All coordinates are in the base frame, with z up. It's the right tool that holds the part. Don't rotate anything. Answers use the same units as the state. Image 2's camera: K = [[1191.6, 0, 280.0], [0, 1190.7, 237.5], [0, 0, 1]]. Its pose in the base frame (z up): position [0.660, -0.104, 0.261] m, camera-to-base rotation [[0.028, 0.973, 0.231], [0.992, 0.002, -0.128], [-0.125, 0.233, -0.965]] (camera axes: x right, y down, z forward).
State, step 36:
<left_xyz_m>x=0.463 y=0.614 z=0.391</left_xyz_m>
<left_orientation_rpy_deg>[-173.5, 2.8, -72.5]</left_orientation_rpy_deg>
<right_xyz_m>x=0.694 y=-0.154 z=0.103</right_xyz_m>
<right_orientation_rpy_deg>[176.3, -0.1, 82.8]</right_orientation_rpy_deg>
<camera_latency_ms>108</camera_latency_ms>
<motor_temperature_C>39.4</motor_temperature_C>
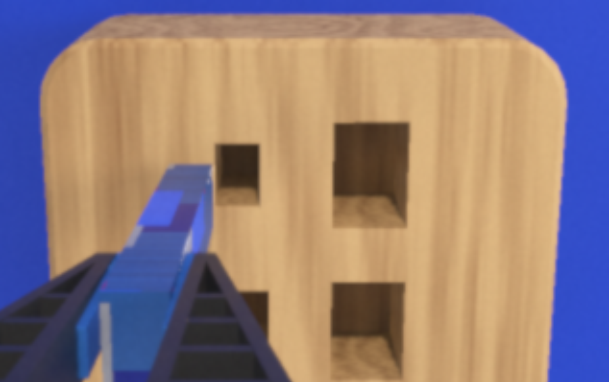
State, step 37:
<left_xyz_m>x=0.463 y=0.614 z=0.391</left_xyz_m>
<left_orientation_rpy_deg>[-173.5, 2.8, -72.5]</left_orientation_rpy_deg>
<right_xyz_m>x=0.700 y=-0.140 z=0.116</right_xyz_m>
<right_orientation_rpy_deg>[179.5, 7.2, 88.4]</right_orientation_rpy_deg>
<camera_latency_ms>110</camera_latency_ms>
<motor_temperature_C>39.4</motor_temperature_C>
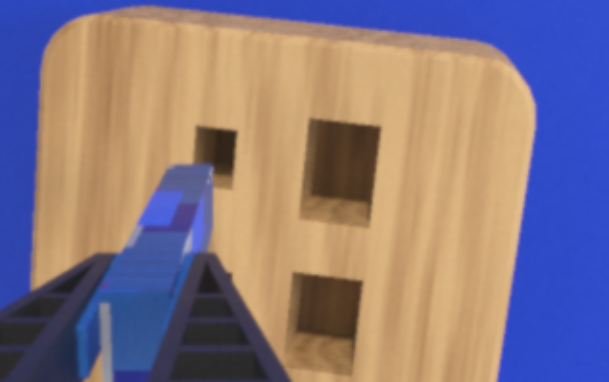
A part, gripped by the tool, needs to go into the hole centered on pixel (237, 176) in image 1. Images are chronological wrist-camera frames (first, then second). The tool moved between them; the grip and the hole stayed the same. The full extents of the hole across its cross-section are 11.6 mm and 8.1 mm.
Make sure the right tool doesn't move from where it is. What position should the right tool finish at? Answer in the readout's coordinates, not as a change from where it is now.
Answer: x=0.700 y=-0.140 z=0.116
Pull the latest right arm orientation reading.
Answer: [179.5, 7.2, 88.4]
